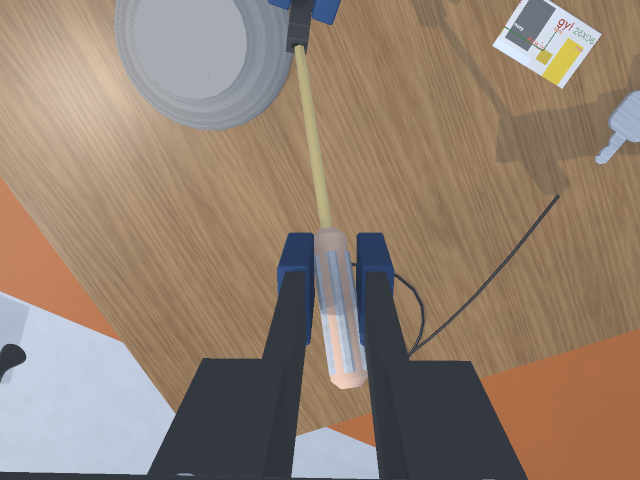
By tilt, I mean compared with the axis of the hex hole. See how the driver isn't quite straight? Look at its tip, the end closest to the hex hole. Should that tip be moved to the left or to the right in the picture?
Right
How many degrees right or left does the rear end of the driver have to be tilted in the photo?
13° left.
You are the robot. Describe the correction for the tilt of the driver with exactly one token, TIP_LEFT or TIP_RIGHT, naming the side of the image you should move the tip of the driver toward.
TIP_RIGHT
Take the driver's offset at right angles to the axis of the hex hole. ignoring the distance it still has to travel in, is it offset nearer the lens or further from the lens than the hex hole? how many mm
nearer the lens, 3 mm
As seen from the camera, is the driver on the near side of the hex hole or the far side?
near
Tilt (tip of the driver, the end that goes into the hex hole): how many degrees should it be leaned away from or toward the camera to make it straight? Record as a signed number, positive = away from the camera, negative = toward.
-3°
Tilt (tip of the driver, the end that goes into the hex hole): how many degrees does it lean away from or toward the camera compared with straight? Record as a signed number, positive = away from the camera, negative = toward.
3°
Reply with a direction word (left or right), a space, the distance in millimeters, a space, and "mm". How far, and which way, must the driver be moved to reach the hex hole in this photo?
left 1 mm
